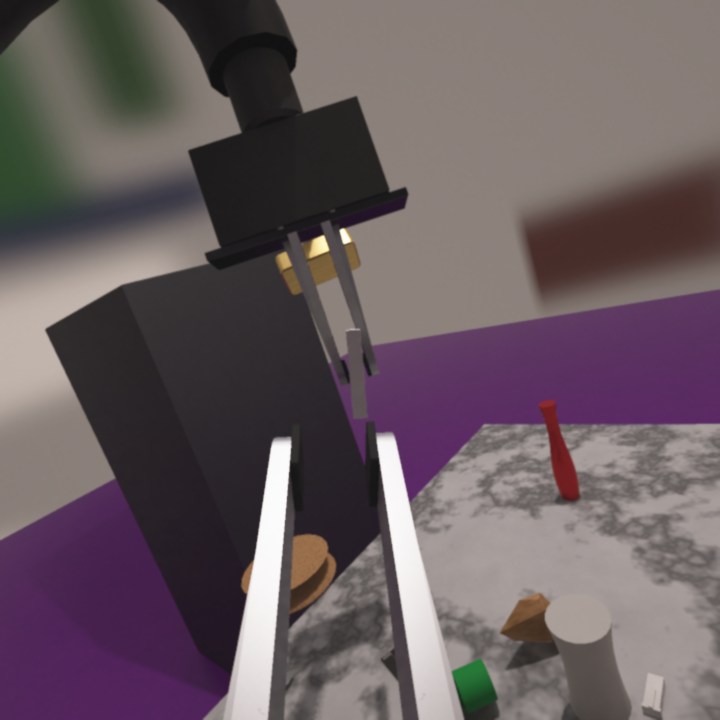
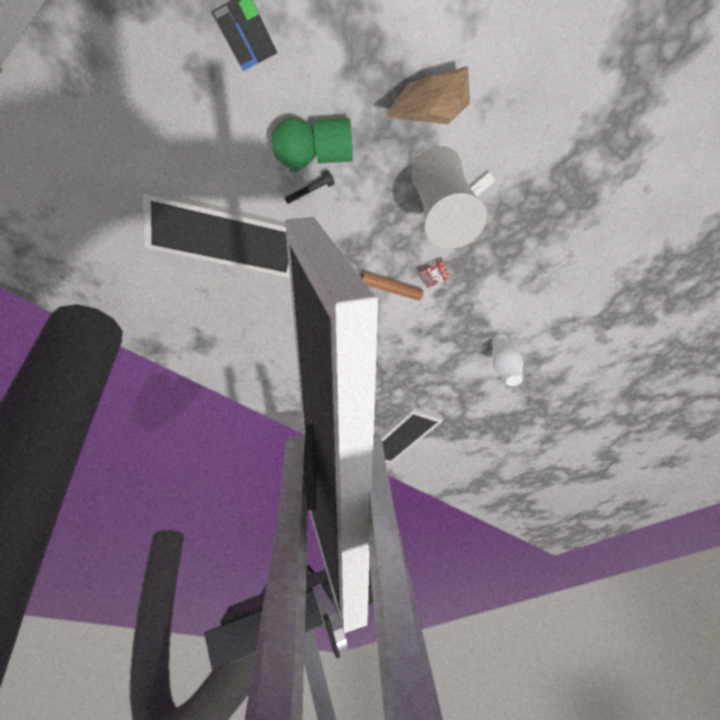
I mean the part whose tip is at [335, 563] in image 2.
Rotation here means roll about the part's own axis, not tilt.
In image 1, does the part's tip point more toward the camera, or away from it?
toward
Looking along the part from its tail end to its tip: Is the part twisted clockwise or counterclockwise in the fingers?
counterclockwise
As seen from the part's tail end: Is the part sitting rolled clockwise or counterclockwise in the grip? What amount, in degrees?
14° counterclockwise
